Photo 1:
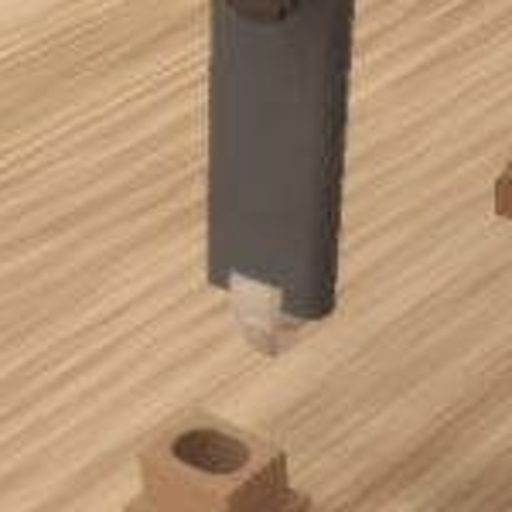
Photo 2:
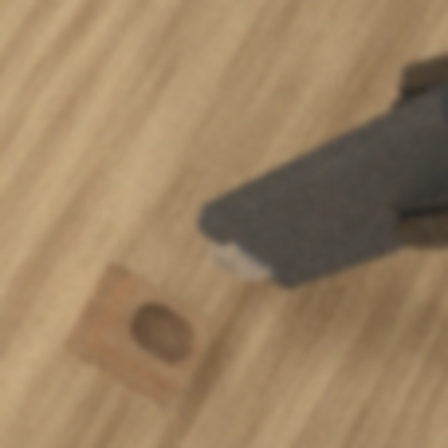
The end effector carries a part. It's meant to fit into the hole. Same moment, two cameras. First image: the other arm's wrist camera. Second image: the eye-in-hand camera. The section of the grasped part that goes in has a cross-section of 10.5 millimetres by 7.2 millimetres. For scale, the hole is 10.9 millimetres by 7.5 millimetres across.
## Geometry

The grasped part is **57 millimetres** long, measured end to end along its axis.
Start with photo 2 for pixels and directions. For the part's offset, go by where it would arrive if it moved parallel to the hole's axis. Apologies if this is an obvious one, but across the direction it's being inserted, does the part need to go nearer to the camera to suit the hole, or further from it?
nearer
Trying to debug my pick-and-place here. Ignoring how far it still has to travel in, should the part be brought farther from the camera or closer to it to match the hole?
Closer
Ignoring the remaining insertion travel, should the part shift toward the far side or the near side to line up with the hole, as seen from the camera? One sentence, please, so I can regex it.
It should shift toward the near side.
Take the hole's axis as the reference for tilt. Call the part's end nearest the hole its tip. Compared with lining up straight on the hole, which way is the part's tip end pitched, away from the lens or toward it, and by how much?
Toward the lens, 5°
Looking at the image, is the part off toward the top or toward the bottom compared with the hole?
It's off toward the top of the image.
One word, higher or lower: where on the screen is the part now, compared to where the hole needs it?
higher
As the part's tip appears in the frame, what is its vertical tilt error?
Tip tilted down
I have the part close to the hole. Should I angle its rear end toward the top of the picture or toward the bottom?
Bottom
